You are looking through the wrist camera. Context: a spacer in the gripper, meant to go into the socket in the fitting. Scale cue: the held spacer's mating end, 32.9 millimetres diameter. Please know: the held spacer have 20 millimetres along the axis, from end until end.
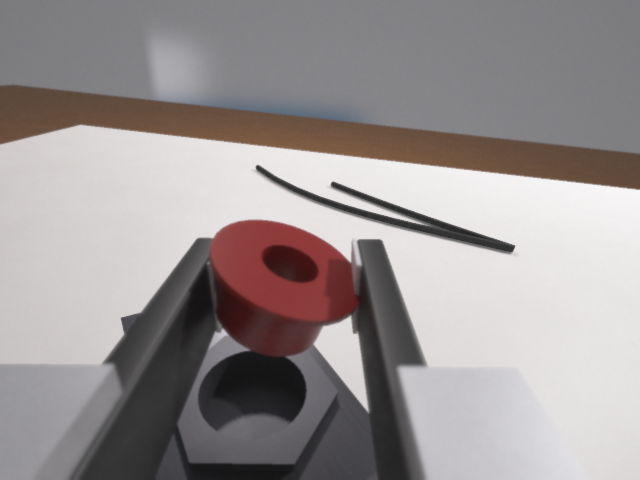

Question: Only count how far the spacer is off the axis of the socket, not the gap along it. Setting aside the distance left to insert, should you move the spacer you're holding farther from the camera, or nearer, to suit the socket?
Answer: Farther
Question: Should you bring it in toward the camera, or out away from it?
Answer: Out away from it
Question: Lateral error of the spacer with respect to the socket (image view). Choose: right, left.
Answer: Right
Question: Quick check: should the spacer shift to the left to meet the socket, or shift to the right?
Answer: It should shift to the left.
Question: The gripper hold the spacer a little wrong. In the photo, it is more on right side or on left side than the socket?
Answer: Right side
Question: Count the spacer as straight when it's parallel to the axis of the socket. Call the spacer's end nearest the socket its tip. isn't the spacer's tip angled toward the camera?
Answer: no
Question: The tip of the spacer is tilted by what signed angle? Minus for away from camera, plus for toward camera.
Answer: -4°
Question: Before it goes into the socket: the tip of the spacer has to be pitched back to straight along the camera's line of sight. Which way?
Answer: Toward the lens
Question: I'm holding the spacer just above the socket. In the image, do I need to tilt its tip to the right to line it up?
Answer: Yes
